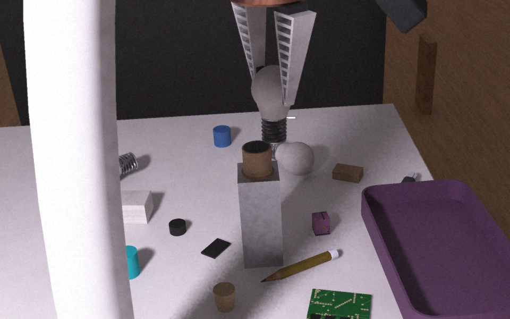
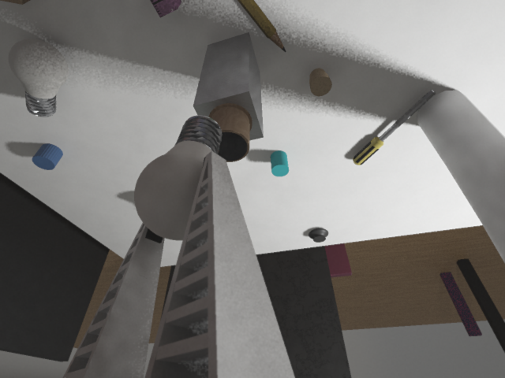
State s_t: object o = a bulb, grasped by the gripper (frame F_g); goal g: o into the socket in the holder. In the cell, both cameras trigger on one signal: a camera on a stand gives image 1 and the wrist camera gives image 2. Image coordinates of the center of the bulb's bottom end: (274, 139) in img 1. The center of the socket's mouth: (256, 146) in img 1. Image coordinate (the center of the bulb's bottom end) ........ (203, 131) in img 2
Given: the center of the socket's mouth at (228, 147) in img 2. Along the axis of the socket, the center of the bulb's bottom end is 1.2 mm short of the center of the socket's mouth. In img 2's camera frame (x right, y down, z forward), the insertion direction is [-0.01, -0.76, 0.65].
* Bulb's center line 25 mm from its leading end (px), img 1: (274, 116)
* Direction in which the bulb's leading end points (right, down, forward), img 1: [0.02, 0.91, 0.40]
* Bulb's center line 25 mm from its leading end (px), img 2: (194, 157)
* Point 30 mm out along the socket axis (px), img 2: (225, 179)
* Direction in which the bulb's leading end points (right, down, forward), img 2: [0.08, -0.74, 0.67]
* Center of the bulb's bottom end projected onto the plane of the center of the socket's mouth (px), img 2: (203, 130)
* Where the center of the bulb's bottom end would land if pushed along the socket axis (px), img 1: (274, 140)
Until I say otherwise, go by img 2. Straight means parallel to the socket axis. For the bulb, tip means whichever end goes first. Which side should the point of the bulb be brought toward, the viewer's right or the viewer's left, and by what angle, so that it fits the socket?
The viewer's left, 5°
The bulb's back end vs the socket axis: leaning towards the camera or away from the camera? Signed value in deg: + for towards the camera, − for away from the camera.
0
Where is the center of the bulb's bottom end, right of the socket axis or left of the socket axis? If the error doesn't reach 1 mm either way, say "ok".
Left
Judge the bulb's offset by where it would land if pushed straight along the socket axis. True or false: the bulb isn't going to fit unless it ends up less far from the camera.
False
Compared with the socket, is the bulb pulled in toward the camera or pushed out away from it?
Pulled in
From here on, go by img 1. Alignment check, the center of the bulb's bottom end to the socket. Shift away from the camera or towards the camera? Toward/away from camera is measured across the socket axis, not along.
Towards
